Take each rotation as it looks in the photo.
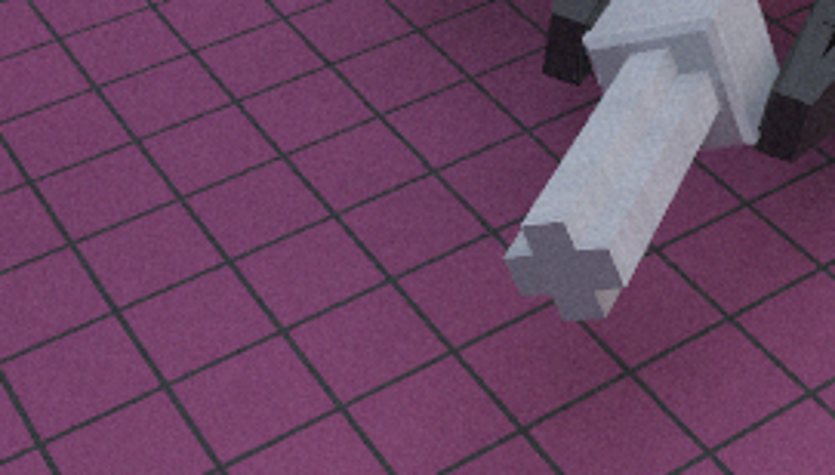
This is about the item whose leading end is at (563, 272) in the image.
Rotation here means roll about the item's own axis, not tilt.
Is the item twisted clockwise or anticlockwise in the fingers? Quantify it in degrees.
anticlockwise, 31°
